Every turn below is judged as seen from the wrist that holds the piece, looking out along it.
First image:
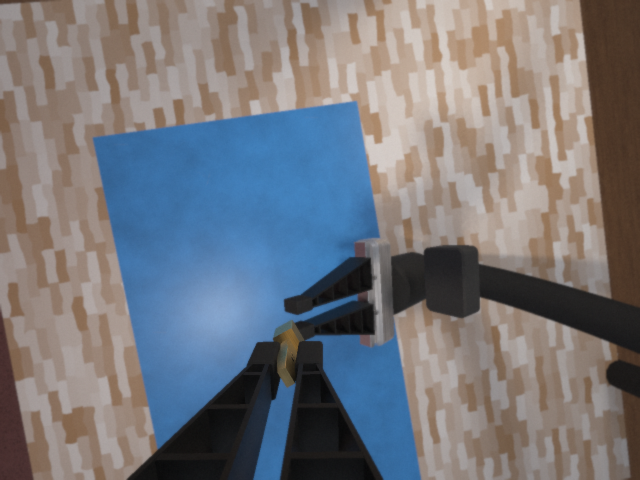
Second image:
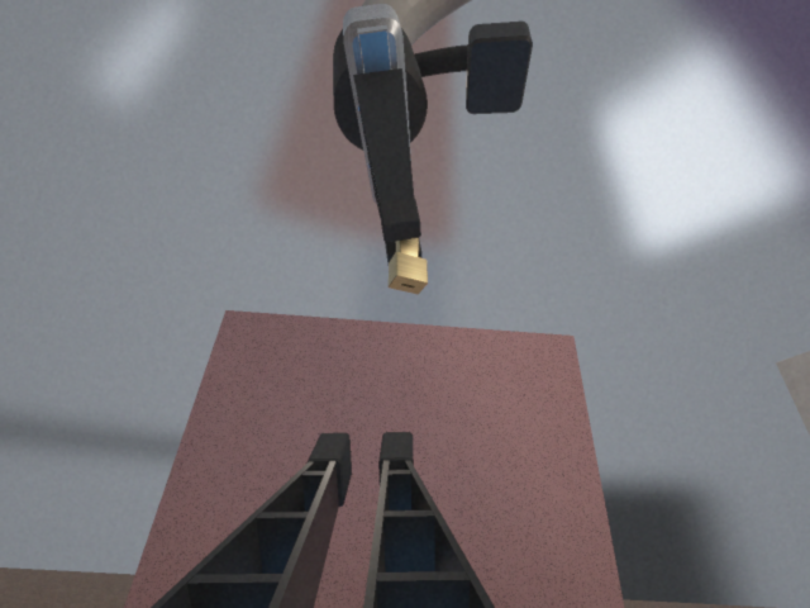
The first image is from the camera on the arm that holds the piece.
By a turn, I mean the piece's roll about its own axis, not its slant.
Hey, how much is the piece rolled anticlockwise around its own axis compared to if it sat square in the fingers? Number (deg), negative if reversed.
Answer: 27
